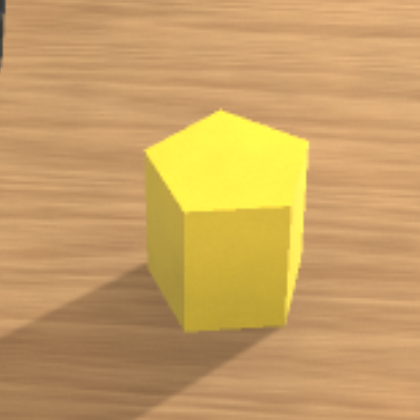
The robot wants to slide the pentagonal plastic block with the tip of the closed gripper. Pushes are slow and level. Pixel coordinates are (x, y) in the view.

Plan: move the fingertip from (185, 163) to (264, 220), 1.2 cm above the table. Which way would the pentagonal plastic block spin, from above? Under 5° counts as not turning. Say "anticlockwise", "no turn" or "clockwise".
clockwise
